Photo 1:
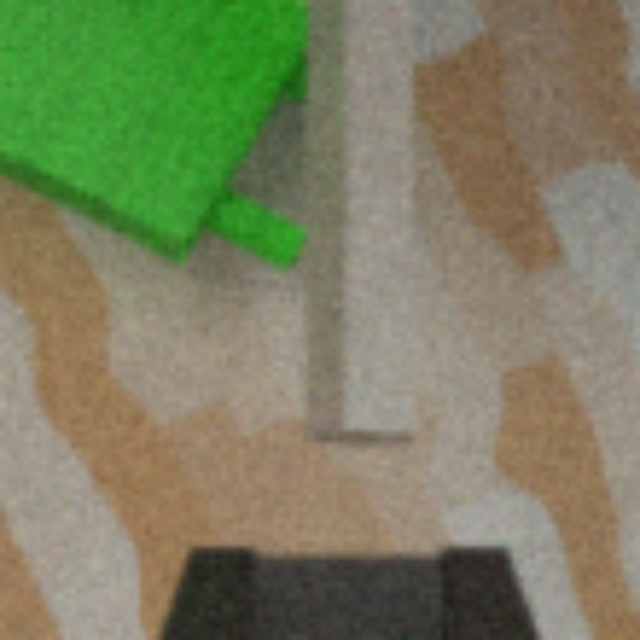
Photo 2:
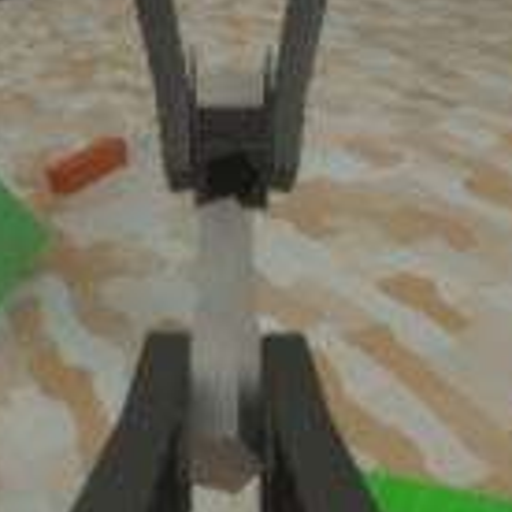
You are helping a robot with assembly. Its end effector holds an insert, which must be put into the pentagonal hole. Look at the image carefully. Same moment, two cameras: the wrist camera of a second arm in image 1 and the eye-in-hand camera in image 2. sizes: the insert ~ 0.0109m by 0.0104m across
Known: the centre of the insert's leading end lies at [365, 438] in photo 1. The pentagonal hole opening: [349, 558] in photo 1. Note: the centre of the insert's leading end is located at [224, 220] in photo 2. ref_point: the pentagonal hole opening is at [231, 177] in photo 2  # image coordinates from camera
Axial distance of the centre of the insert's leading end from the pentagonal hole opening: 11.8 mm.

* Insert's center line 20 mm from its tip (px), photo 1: [364, 237]
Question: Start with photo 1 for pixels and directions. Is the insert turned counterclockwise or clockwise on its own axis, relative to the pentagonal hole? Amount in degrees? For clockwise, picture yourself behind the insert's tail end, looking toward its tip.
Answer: 0 degrees
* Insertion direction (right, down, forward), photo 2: [0.01, -0.65, 0.76]
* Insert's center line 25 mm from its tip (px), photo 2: [224, 282]
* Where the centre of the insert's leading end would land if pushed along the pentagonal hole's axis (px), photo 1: [365, 561]
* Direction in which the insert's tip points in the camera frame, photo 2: [0.01, -0.65, 0.76]
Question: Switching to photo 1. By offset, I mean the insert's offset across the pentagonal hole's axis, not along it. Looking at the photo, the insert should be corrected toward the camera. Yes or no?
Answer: Yes
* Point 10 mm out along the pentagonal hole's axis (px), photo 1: [349, 450]
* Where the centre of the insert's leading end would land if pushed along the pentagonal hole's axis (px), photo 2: [224, 197]
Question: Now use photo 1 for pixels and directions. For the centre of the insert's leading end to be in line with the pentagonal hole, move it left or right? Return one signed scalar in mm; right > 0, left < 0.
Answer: -1.5
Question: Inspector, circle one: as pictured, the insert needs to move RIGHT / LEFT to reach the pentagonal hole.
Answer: Left
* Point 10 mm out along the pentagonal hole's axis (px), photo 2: [231, 196]
